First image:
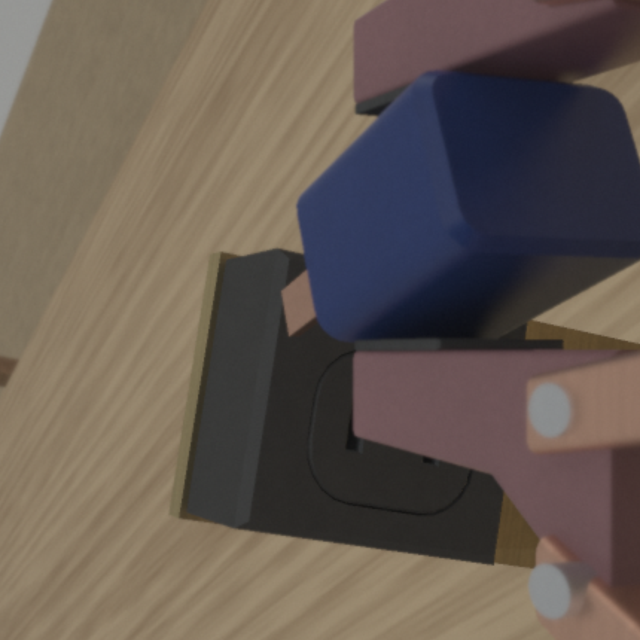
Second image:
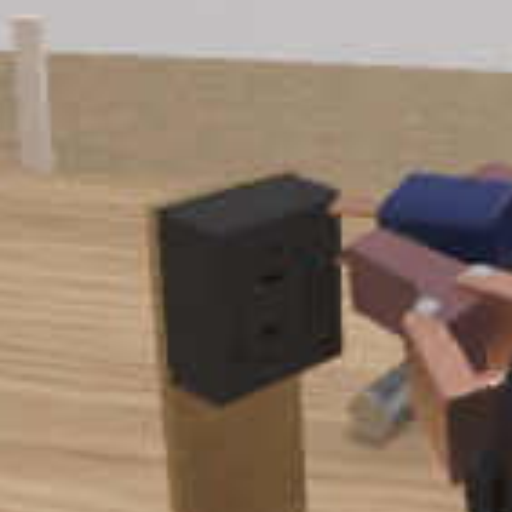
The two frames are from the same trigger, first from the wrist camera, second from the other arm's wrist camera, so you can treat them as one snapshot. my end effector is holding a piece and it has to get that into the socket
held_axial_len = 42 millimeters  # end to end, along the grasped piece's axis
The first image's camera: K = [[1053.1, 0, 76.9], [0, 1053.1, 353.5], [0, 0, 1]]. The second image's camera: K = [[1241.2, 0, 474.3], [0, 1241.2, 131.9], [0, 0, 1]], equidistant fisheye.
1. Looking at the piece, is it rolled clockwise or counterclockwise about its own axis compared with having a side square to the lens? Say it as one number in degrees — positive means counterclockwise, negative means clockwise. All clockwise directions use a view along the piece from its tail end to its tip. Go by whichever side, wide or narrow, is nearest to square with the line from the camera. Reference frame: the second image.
31
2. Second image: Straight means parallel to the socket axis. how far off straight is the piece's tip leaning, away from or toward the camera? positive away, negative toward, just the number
-15°
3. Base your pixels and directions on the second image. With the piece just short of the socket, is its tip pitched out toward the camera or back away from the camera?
Out toward the camera
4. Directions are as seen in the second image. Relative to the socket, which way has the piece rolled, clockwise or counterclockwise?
counterclockwise
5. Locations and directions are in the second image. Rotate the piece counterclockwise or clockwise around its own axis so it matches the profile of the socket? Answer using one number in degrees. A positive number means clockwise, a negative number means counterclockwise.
10
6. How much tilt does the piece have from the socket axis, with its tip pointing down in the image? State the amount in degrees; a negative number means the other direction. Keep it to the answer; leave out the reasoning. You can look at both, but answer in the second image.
12
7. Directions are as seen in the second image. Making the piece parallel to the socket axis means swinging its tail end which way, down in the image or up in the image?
down
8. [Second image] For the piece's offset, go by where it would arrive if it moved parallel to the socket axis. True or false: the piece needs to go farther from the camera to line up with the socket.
False
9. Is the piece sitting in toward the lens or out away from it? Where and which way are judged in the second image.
out
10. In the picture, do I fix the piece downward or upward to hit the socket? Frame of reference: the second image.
Fix it downward in the picture.
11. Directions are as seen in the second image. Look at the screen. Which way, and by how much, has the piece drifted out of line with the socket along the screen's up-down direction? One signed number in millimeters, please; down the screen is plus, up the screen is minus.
-21.4 mm
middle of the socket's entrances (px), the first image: (395, 433)
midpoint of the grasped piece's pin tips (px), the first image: (331, 315)
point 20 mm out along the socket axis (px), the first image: (487, 443)
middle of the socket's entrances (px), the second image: (274, 306)
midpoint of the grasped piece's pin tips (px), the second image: (337, 229)
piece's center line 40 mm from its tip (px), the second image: (503, 249)
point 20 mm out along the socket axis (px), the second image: (335, 332)
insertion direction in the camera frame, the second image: [-0.76, -0.19, 0.62]
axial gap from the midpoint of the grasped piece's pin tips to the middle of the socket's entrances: 6.8 mm
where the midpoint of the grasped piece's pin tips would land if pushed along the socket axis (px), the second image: (316, 222)
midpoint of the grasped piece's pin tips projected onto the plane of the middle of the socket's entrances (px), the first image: (306, 317)
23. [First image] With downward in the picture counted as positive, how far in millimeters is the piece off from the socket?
-16.1 mm
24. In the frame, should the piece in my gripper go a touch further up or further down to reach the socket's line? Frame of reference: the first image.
down
